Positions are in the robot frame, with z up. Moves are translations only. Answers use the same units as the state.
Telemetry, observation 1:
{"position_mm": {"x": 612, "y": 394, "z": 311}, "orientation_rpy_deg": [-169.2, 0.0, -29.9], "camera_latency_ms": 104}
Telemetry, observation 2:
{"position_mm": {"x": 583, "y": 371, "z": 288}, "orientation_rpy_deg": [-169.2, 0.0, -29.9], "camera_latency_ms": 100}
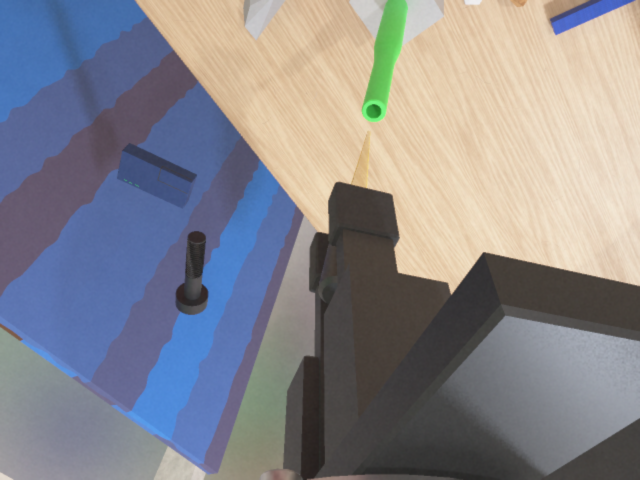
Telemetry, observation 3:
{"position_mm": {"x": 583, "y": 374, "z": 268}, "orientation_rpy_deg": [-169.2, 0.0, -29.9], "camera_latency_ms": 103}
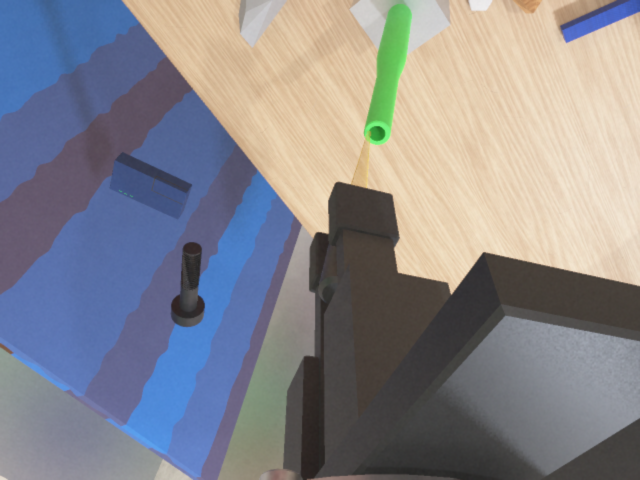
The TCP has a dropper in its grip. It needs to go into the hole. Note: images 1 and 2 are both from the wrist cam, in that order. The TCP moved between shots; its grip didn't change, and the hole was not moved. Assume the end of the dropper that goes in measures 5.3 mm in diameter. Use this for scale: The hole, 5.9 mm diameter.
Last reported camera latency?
103 ms

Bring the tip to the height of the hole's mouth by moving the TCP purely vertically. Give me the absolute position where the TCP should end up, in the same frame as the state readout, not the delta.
{"x": 583, "y": 374, "z": 266}

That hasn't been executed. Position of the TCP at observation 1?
{"x": 612, "y": 394, "z": 311}
